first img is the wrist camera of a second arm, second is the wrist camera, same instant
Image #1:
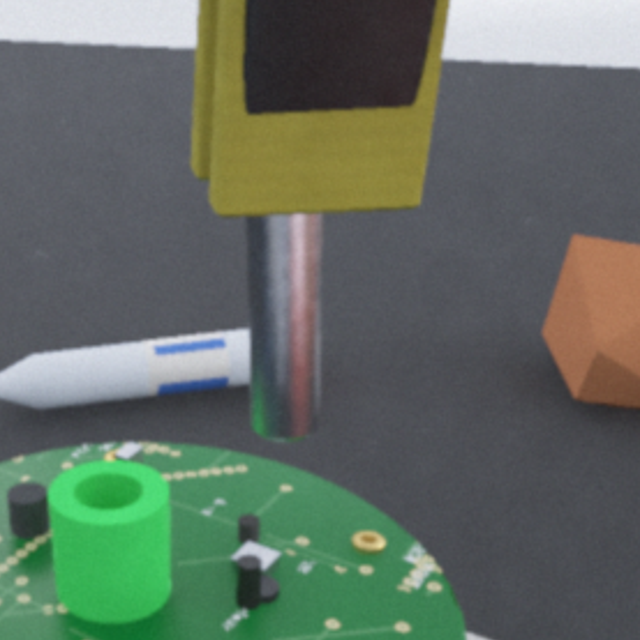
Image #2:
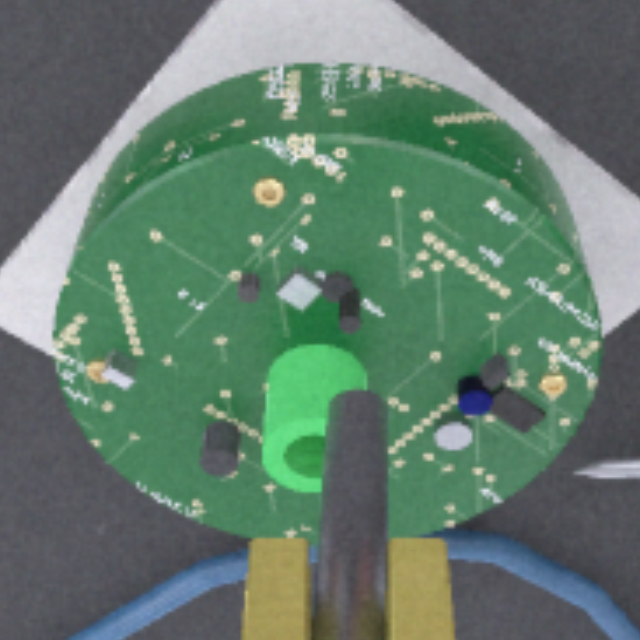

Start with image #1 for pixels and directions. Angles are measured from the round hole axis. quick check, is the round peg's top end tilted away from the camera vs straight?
yes
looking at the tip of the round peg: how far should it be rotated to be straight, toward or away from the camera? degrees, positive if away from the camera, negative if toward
+2°
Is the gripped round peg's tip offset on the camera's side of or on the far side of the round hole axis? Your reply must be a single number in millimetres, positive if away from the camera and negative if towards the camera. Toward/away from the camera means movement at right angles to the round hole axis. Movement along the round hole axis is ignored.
-3.4
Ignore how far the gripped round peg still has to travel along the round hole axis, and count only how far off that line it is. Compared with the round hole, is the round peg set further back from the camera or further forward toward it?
Further forward
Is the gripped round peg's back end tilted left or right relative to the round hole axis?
left
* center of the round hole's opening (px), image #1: (108, 490)
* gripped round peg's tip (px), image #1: (284, 430)
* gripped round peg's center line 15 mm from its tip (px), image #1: (284, 316)
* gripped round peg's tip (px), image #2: (358, 405)
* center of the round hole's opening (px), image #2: (315, 456)
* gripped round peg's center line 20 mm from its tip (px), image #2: (352, 531)
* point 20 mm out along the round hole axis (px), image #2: (311, 565)
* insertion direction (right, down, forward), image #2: [0.00, -0.60, 0.80]
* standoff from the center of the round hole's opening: 11.3 mm
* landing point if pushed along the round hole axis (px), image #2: (357, 348)
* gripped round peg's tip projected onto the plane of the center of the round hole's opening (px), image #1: (281, 506)
